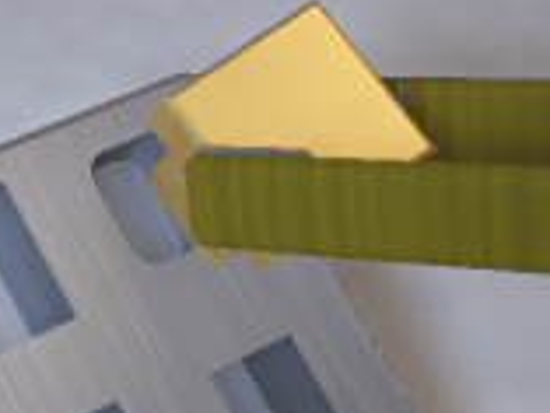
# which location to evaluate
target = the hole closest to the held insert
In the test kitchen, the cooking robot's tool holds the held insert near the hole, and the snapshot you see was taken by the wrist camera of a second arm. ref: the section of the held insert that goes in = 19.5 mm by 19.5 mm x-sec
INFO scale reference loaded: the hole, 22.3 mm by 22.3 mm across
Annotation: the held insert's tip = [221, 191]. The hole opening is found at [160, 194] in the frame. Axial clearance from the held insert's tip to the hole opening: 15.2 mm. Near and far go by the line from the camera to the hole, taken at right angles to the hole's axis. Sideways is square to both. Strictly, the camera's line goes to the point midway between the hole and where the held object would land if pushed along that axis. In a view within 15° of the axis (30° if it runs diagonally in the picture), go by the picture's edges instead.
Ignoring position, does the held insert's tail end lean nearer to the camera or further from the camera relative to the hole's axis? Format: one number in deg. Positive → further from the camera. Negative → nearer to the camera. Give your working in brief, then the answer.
If it were straight, the held insert would be seen about 38° from end-on
It's seen about 19° from end-on
Its tail end leans 38 - 19 = 19° nearer to the camera, so its tip points further from the camera
=> -19
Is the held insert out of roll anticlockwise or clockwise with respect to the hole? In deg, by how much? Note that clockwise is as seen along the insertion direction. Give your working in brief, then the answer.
Across its tip, its midline runs from [188, 147] to [255, 236]
Matched to the hole, that would run from [194, 144] to [249, 239]
So it's rolled about 7° anticlockwise
=> 7 degrees anticlockwise
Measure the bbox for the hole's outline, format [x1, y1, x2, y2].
[80, 120, 238, 273]
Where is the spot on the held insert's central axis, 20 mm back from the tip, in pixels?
[252, 164]
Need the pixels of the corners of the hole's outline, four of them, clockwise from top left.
[80, 160], [176, 120], [238, 229], [143, 273]
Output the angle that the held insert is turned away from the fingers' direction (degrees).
52
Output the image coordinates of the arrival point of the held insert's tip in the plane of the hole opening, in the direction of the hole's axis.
[176, 221]
